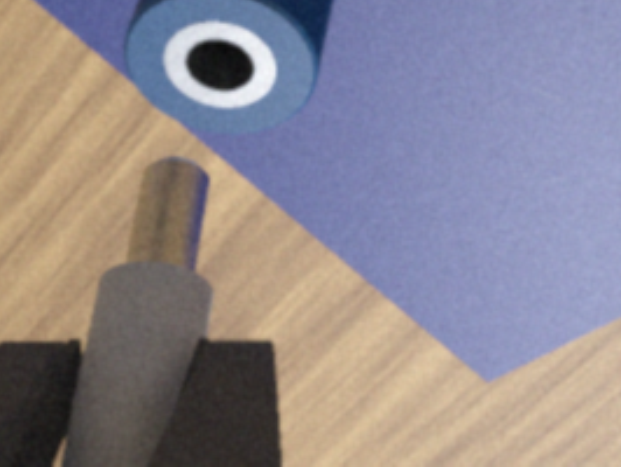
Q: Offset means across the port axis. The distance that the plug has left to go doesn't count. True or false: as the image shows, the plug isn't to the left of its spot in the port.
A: False
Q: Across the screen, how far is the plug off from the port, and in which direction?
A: 0.9 mm to the left
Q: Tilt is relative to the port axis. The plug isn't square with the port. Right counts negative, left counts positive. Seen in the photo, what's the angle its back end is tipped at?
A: -5°
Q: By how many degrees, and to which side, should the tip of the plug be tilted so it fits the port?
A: 5° to the right
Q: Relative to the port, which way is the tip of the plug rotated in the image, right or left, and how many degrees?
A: Left, 5 degrees
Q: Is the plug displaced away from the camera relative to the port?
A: Yes
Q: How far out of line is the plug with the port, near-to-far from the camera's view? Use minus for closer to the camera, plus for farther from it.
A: +0.9 mm
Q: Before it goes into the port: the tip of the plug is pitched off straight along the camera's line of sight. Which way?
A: Toward the lens
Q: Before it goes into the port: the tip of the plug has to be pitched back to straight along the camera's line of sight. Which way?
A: Away from the lens
